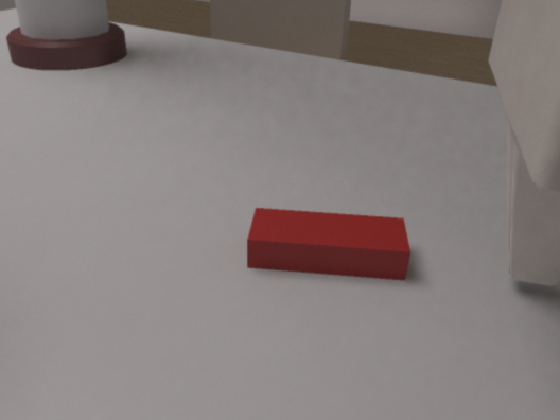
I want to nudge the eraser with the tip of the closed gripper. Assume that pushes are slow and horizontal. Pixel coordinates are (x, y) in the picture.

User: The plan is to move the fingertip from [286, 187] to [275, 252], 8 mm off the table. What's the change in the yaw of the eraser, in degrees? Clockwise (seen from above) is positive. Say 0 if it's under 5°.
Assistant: -44
